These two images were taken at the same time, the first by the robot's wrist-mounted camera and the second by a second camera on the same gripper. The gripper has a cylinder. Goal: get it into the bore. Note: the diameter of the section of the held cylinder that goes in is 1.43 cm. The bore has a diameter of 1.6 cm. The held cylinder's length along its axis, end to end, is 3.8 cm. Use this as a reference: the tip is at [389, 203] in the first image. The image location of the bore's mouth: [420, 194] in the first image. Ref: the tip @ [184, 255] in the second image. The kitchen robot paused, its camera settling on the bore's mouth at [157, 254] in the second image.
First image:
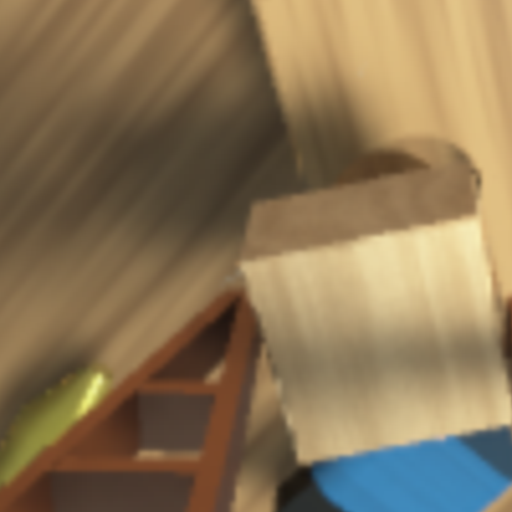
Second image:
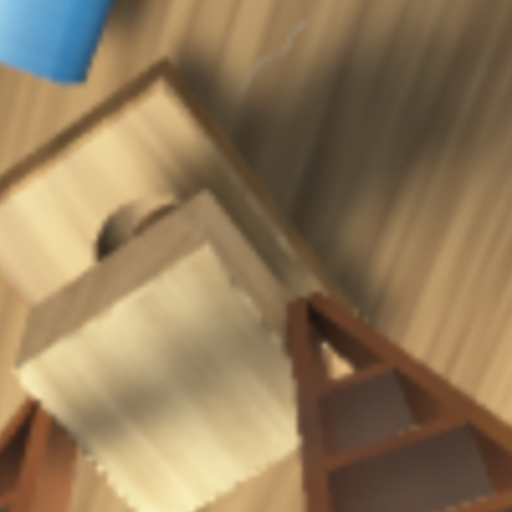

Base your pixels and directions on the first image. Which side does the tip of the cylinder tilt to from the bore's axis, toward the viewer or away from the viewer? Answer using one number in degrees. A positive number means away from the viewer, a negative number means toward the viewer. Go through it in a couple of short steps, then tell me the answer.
Tip at [389, 203]
30 mm back along its center line: [385, 310]
If it were straight, that would be at [387, 308]
The difference has a component of 1.8 px away from the viewer
At about 8.32 px/mm, that's 1.8 / 8.32 = 0.2 mm
Its tail end leans asin(0.2 / 30) = 0° that way
=> 0
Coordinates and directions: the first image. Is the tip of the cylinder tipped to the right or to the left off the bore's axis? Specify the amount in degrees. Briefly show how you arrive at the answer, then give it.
Tip at [389, 203]
30 mm back along its center line: [385, 310]
If it were straight, that would be at [387, 308]
The difference has a component of 1.6 px to the left
At about 9.28 px/mm, that's 1.6 / 9.28 = 0.2 mm
Its tail end leans asin(0.2 / 30) = 0° that way
=> 0°
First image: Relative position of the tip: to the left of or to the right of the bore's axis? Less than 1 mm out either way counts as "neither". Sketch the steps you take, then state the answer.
Tip at [389, 203], bore at [420, 194]
Gap along the axis ≈ 3.5 mm
Pushed straight in, it lands at [389, 193]
Its miss has a component of 30.4 px to the left
Scale that way ≈ 7.82 px/mm
Offset = 30.4 / 7.82 = 3.9 mm
=> left
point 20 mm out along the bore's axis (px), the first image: [422, 258]
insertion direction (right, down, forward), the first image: [-0.03, -0.47, 0.88]
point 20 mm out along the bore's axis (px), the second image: [151, 321]
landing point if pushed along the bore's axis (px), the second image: [185, 244]
